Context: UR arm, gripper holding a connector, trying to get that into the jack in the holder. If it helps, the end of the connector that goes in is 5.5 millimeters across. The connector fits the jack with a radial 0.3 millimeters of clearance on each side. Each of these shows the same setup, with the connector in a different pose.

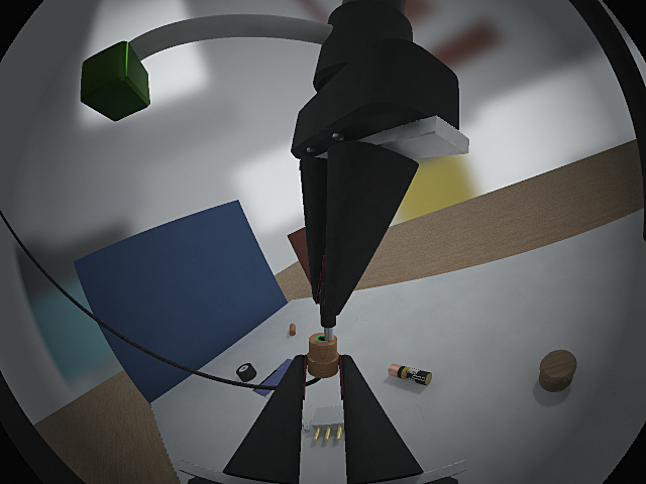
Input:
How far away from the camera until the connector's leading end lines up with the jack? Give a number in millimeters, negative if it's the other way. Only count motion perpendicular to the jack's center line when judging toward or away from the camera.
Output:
2

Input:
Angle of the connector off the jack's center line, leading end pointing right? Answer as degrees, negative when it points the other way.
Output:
2.4

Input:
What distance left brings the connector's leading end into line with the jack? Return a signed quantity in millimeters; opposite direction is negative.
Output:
4

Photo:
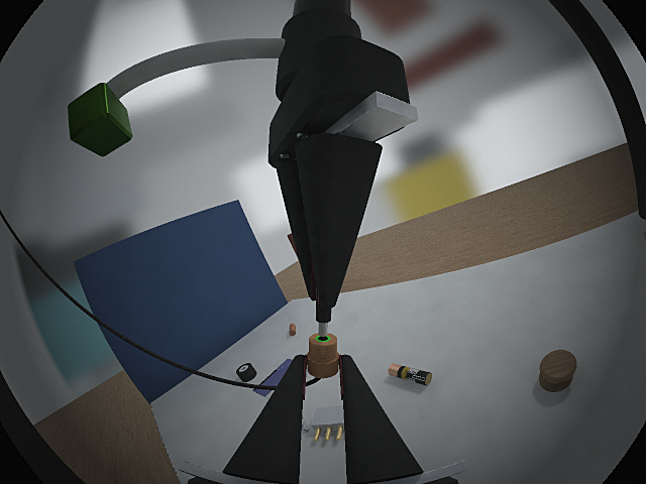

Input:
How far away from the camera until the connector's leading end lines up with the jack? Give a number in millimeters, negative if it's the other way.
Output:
0

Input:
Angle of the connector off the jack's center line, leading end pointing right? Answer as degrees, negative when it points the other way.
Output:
-1.3

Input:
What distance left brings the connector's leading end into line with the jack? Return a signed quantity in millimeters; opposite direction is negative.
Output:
0

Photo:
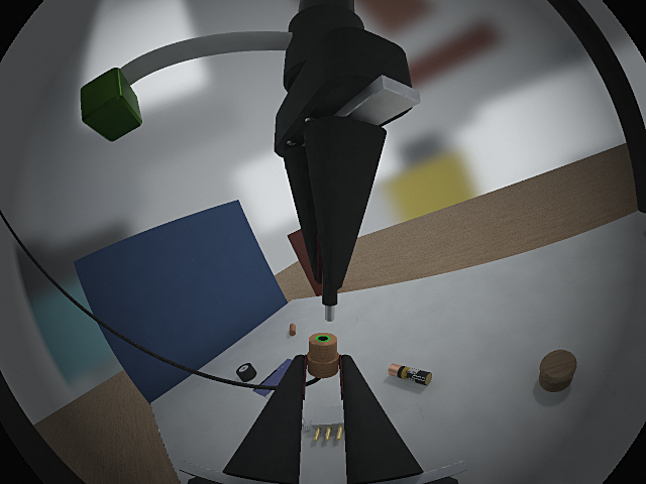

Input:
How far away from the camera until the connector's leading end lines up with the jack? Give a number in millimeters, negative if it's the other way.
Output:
-1

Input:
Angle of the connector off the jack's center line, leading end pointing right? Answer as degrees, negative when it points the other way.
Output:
0.0

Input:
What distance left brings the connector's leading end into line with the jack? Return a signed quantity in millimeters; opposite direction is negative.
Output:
4

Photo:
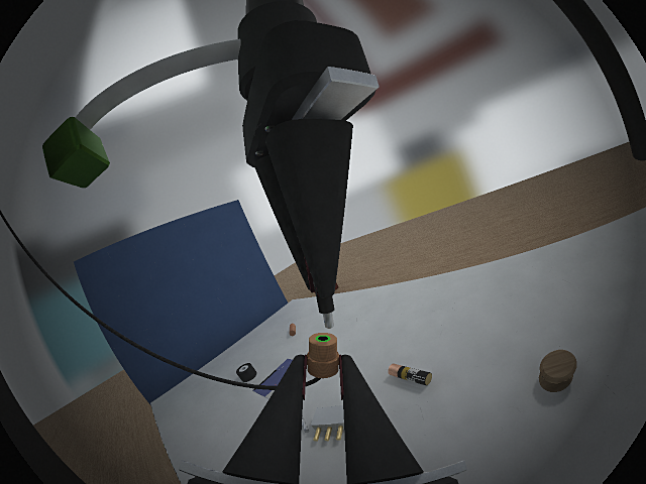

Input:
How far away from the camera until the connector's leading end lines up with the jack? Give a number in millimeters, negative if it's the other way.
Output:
3

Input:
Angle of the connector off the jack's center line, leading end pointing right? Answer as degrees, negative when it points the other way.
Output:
9.7

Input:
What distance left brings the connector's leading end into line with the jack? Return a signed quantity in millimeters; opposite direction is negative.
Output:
4

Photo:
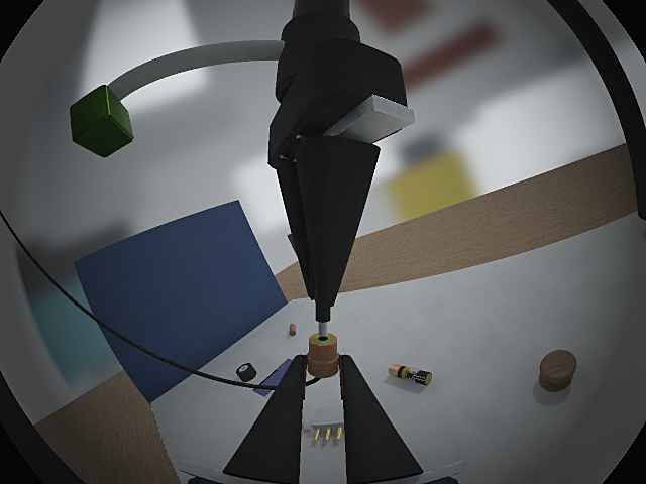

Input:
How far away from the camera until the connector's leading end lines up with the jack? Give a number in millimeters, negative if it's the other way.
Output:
0

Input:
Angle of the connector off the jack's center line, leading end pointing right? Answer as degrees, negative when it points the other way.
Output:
0.0

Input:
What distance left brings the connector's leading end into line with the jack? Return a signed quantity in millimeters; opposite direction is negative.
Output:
0

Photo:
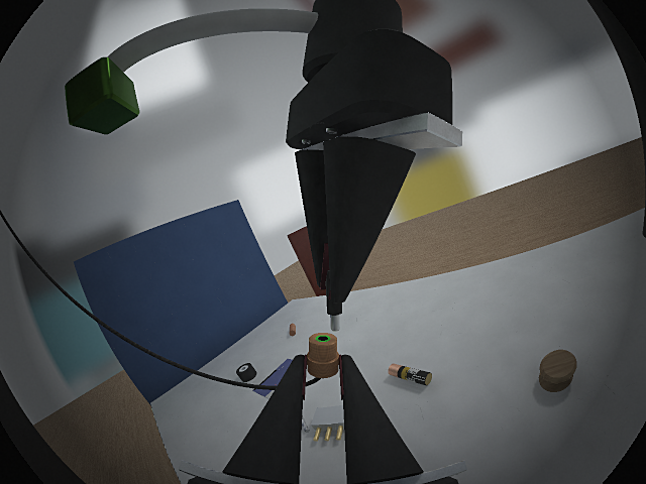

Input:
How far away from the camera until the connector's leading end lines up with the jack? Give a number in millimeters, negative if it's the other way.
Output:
0

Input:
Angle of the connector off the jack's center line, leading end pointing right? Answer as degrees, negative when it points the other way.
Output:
3.0

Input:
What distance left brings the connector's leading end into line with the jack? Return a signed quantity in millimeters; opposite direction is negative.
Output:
8

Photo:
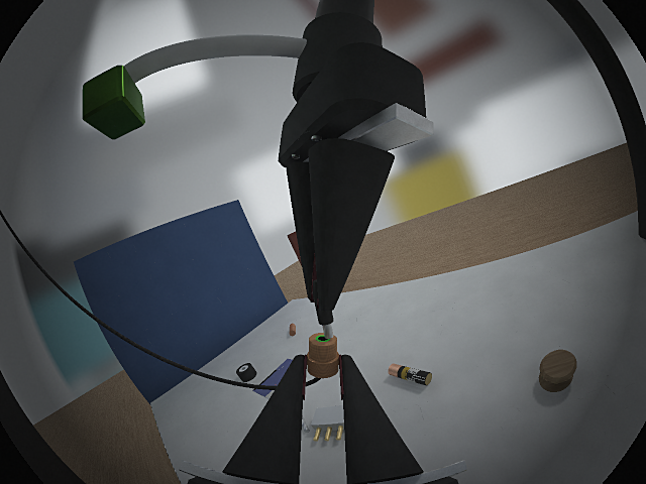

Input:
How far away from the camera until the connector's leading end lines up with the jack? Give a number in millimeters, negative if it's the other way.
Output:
1

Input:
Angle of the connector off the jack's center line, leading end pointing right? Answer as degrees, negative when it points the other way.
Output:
10.2

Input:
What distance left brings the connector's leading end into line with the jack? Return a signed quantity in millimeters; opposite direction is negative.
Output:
4

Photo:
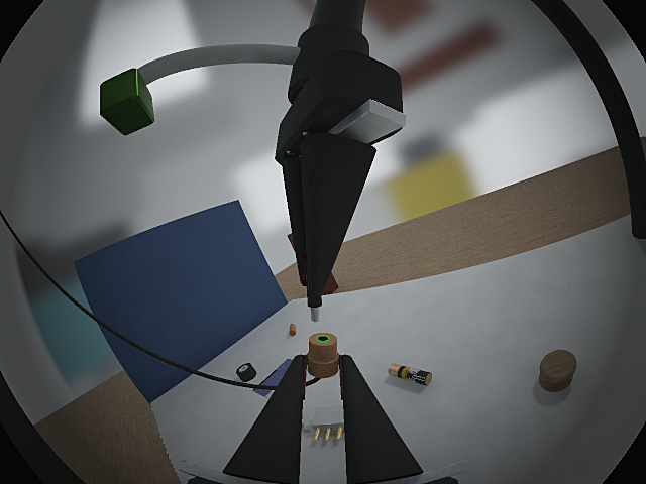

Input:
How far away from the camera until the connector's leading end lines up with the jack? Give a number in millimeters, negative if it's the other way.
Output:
-10

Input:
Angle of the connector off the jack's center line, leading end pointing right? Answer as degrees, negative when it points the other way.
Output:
2.1

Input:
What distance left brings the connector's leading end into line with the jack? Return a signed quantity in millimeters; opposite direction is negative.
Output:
-5
